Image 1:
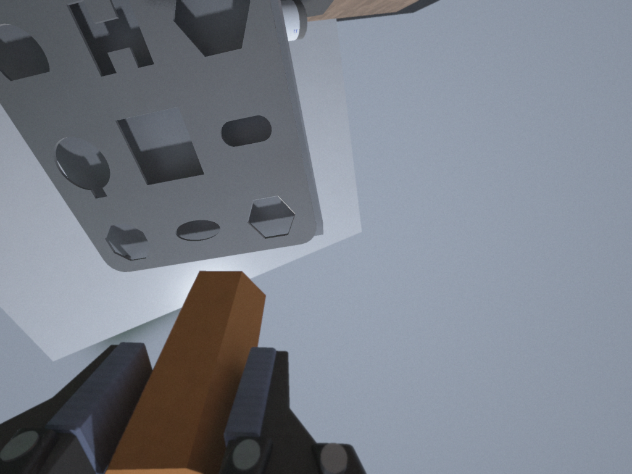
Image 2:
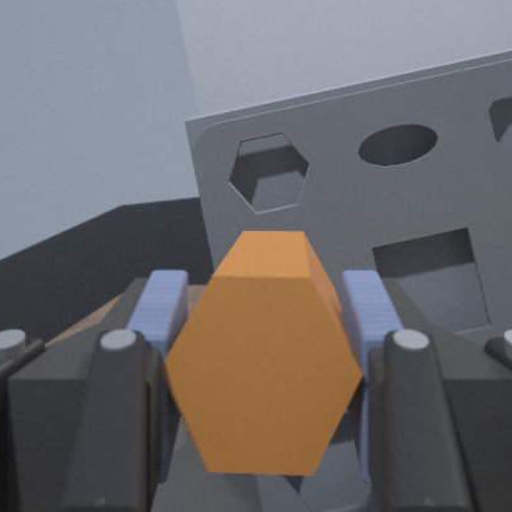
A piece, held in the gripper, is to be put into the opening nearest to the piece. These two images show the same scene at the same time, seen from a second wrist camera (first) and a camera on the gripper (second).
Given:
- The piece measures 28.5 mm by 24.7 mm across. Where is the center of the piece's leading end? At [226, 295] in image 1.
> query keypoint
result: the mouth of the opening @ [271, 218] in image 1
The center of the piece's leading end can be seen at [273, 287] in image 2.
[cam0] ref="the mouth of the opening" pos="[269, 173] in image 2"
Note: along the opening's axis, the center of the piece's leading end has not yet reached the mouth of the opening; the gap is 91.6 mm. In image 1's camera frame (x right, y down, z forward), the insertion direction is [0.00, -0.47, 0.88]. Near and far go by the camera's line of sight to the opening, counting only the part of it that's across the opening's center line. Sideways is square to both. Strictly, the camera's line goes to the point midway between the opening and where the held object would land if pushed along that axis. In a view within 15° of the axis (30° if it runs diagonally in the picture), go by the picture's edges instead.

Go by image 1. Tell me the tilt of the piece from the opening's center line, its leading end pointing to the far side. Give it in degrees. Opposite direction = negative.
-7.4
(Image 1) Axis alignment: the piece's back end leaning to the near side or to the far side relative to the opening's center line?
Far side
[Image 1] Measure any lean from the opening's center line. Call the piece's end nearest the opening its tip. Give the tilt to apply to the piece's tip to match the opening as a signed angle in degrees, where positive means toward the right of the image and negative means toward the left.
+5.2°
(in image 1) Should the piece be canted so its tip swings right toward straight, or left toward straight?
Right
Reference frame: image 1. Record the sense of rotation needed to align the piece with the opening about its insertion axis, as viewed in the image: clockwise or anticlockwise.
anticlockwise
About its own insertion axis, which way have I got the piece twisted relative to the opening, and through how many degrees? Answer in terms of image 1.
Clockwise, through 12.2 degrees.
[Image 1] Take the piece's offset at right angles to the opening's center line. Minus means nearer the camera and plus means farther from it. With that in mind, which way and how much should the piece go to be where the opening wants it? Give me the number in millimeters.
+8.2 mm
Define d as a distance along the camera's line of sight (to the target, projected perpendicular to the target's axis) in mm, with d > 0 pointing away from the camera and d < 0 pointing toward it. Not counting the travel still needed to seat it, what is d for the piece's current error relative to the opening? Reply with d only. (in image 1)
-8.2
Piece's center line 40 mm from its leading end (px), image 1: [187, 420]
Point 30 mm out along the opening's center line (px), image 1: [263, 238]
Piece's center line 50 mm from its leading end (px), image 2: [261, 366]
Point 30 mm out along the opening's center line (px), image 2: [268, 189]
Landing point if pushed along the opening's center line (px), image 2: [273, 197]
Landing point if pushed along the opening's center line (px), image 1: [267, 204]
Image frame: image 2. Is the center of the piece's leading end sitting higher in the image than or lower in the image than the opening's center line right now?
Lower
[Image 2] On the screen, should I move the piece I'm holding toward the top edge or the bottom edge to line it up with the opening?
top
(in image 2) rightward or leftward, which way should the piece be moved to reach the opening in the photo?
leftward
